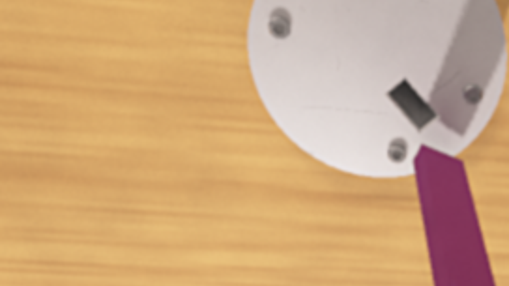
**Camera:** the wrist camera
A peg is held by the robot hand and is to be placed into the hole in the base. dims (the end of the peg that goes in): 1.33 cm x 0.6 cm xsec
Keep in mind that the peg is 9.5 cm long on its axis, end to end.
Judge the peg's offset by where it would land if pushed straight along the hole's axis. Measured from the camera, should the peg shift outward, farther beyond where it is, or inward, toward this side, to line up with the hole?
Inward

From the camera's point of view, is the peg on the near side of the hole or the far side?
The far side.

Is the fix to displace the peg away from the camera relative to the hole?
No

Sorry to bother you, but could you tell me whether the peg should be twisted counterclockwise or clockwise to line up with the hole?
Clockwise

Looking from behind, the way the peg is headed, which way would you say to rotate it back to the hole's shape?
Clockwise.

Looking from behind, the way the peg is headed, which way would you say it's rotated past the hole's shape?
Counterclockwise.

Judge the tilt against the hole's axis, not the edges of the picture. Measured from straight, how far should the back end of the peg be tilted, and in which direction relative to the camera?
5°, toward the camera

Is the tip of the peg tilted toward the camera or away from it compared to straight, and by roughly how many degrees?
Toward the camera, 5°

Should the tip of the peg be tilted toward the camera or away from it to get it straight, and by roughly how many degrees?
Away from the camera, 5°

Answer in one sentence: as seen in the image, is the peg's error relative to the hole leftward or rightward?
Its error is rightward.

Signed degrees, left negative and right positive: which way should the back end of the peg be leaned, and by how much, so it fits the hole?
-4°

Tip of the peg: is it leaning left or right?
Left.

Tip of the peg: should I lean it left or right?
Right.
